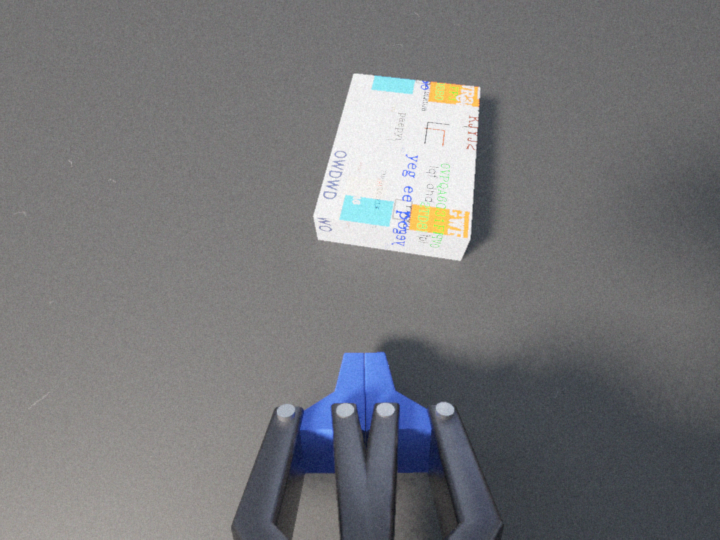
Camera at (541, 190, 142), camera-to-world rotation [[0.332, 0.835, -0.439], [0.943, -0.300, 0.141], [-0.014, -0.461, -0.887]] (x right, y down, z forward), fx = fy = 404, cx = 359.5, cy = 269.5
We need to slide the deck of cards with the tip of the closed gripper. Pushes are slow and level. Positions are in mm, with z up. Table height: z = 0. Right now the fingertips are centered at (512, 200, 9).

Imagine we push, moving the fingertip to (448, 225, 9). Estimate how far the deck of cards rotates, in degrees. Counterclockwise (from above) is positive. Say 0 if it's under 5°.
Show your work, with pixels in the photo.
The push goes from (364, 372) to (367, 203).
In the photo, it goes mostly up.
The center of mass is at (403, 159).
The push's line passes left of the center of mass.
Pushing up, left of the center of mass, turns it clockwise.
Answer: -6
